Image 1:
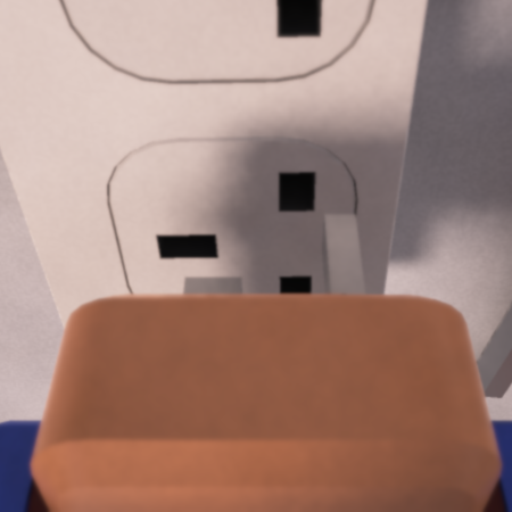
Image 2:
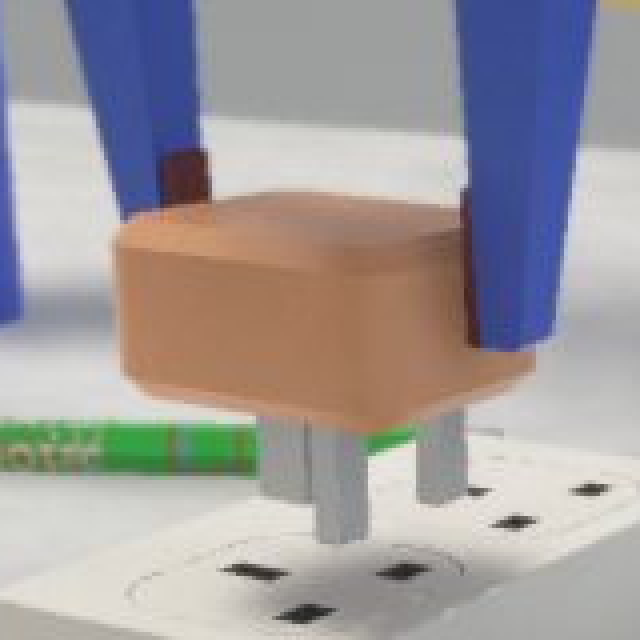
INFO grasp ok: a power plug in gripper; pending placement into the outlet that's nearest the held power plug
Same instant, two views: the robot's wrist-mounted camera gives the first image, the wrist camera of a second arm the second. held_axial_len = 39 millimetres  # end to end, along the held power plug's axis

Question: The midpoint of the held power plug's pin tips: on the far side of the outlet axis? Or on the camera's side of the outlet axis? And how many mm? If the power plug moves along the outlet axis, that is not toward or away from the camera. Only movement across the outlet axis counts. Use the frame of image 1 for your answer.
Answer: Camera's side, 2.8 mm

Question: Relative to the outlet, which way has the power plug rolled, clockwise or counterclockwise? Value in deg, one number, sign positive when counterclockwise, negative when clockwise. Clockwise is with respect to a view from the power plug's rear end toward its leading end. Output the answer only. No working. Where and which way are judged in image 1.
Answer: -1

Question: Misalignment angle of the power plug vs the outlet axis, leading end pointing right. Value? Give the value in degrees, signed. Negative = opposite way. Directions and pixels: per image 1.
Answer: 0

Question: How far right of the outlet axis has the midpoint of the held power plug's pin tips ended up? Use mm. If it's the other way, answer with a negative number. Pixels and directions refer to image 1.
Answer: +4.8

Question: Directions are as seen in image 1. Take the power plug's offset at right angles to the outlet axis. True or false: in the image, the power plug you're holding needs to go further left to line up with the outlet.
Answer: True
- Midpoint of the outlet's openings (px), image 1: [235, 246]
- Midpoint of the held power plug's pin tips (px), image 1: [266, 283]
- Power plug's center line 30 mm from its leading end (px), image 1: [266, 481]
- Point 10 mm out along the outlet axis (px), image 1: [233, 294]
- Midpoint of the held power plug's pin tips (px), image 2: [336, 508]
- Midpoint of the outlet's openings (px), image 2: [299, 580]
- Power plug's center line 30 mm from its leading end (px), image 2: [327, 283]
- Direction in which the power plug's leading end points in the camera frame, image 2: [-0.02, 0.92, 0.39]
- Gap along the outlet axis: 10.2 mm
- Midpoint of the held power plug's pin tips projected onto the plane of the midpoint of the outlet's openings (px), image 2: [339, 581]
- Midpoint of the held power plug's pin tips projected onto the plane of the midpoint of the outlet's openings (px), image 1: [266, 233]
